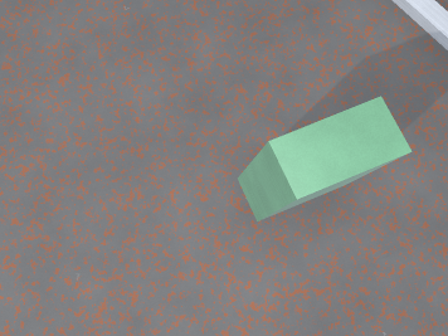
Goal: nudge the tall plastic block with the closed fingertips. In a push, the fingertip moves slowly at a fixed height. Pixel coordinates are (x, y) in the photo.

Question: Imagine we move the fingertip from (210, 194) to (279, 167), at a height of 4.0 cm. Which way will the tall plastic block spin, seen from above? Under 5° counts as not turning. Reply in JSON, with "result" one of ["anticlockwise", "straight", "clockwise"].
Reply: {"result": "clockwise"}

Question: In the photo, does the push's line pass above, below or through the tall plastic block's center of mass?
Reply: Above it

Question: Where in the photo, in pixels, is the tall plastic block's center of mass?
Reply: (311, 167)

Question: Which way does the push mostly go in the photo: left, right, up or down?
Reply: right
